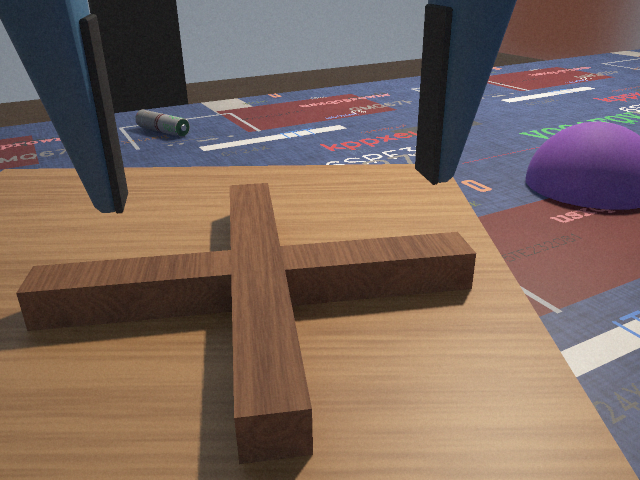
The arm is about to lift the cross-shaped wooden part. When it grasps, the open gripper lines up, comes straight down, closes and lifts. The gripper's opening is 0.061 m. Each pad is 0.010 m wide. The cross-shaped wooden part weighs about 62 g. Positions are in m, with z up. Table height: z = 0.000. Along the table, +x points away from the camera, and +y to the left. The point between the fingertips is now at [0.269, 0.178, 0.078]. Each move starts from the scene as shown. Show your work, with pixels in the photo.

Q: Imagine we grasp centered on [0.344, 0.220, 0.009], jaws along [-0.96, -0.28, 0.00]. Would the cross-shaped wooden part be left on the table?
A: Open fingertips: [184, 252] and [198, 334]
Their height above the table: 0.009 m
Way in: clear.
The fingers overlap it by 0.007 m from their tips.
Width at the pads: 0.020 m
Once gripped, the pads press on it about 5° from head-on.
Weight: about 62 g
Center of mass: [258, 277], 0.026 m horizontally from the middle of where it's gripped
The pads can hold that.
Answer: No

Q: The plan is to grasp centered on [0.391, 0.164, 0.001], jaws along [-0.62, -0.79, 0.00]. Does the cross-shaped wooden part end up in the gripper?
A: Open fingertips: [285, 231] and [391, 268]
Their height above the table: 0.001 m
Way in: a finger hits the cross-shaped wooden part at [393, 237].
Answer: No

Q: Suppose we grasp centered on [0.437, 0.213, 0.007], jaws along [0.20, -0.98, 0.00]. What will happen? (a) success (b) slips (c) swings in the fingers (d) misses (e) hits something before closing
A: Open fingertips: [181, 206] and [297, 195]
Their height above the table: 0.007 m
Way in: clear.
The fingers overlap it by 0.010 m from their tips.
Width at the pads: 0.019 m
Once gripped, the pads press on it head-on.
Weight: about 62 g
Center of mass: [258, 277], 0.083 m horizontally from the middle of where it's gripped
The pads can hold that.
Answer: a
